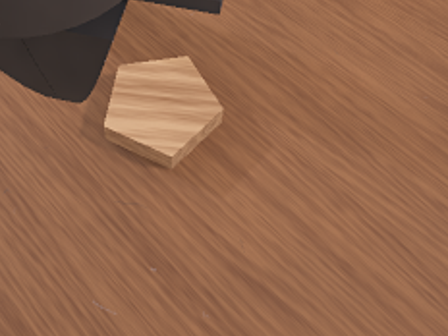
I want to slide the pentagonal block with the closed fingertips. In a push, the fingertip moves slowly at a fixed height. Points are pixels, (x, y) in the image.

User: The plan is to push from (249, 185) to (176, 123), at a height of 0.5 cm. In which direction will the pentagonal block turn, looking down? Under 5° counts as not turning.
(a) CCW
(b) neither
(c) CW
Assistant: b
